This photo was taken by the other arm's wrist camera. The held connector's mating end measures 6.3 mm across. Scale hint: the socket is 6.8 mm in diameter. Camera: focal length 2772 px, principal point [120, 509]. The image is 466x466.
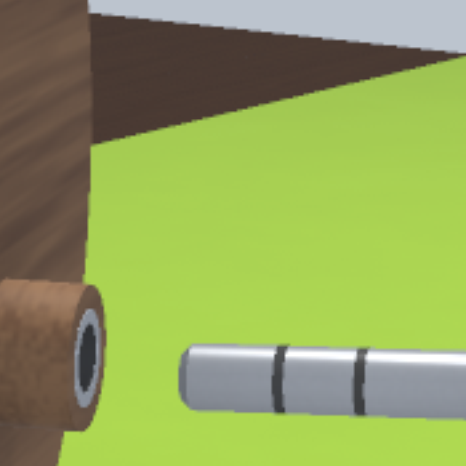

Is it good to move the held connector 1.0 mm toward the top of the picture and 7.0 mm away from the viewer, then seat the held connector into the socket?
Not yet. Tilt the held connector's rear end 2° toward the bottom of the picture, pivoting on its tip. Then make that move, and slide it straight in.
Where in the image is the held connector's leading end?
[183, 376]
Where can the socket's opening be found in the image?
[87, 358]
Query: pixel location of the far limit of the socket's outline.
[95, 359]
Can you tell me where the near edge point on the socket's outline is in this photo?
[78, 357]
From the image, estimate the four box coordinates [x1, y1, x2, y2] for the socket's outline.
[78, 323, 96, 392]
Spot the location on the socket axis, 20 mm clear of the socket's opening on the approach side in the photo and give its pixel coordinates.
[289, 373]
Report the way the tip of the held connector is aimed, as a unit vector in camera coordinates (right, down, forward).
[-0.97, -0.04, 0.22]
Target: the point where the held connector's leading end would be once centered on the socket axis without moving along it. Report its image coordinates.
[199, 366]
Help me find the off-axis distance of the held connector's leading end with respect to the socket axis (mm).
7.1
